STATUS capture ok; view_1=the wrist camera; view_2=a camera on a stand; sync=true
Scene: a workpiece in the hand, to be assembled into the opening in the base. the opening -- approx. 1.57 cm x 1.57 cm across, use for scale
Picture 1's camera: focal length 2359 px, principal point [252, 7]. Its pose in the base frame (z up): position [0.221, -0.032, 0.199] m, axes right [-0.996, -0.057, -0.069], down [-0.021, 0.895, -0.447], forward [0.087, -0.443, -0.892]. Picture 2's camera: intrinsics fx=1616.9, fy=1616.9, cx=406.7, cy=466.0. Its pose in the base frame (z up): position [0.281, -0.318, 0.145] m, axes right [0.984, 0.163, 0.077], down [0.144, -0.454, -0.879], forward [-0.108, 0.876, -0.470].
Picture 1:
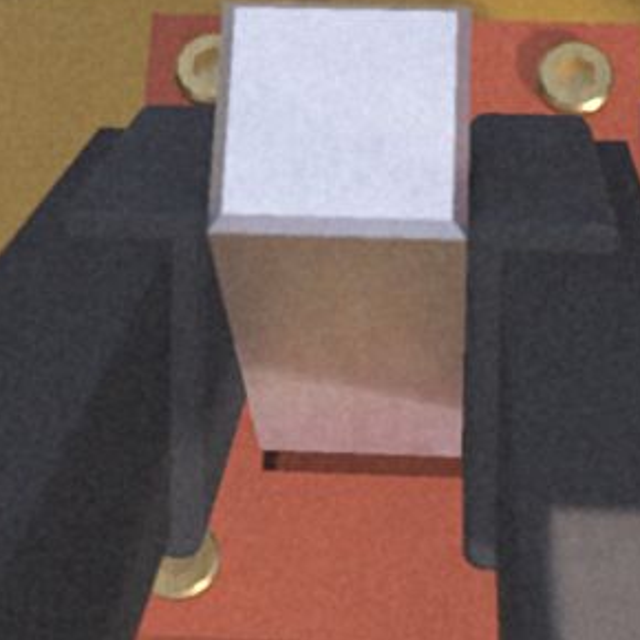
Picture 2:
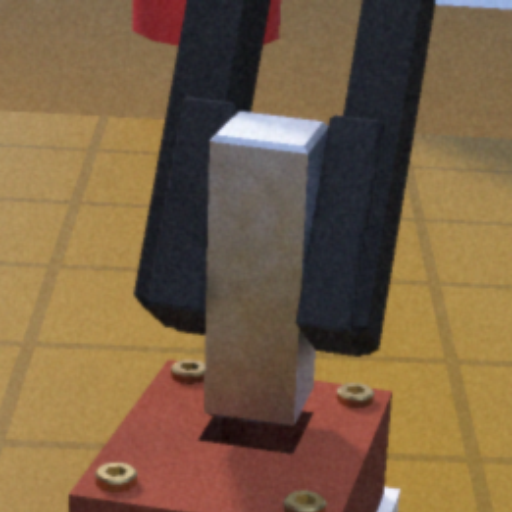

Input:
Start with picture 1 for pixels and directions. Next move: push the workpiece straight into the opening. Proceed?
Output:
Yes. It's lined up and straight, so guide it straight in.
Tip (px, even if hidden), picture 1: [364, 360]
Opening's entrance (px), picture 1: [369, 373]
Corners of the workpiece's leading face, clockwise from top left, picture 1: [282, 275], [452, 280], [449, 448], [273, 441]
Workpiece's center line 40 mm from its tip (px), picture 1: [344, 151]
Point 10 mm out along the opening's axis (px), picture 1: [365, 331]
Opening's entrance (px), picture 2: [256, 426]
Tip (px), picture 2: [259, 404]
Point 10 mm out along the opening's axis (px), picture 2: [258, 370]
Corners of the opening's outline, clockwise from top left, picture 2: [222, 399], [313, 412], [292, 454], [197, 440]
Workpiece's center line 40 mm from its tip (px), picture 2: [269, 166]
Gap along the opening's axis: 3.9 mm
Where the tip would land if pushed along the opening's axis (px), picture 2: [258, 425]
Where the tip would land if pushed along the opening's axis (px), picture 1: [365, 376]
